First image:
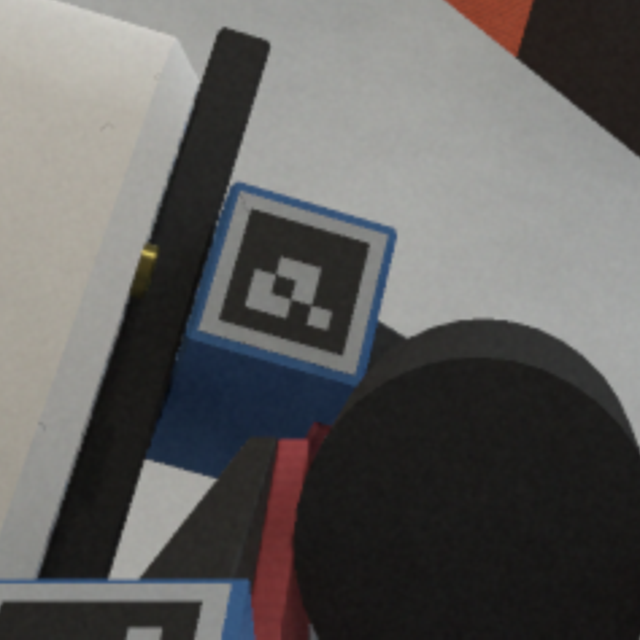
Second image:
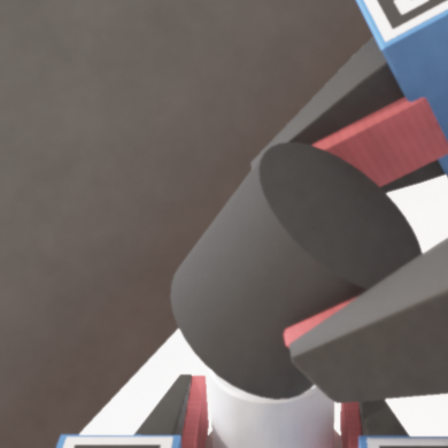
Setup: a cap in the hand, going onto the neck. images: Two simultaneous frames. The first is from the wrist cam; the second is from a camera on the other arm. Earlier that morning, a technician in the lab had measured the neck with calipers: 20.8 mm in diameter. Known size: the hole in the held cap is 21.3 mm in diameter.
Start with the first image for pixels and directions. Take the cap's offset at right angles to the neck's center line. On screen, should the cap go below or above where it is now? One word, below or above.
below

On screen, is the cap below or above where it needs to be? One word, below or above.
above

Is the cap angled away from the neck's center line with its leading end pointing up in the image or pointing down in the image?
up

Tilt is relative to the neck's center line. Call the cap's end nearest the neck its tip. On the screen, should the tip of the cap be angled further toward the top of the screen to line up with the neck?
No

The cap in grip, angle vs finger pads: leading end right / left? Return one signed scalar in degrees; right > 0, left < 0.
0

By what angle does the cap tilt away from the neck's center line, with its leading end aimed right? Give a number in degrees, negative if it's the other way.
16

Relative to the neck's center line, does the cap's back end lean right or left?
left
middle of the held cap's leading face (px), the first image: (483, 474)
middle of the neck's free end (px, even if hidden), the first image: (512, 569)
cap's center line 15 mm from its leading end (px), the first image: (480, 514)
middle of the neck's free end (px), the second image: (271, 357)
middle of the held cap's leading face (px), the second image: (249, 321)
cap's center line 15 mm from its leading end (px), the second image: (305, 256)
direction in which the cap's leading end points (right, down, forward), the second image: [-0.53, 0.69, 0.50]
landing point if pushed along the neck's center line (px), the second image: (251, 385)
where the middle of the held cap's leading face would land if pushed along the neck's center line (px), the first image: (445, 516)

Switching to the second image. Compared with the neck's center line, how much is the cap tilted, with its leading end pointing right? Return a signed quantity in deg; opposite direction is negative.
-32

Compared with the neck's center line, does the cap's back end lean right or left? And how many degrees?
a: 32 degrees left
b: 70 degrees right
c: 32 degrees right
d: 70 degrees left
c
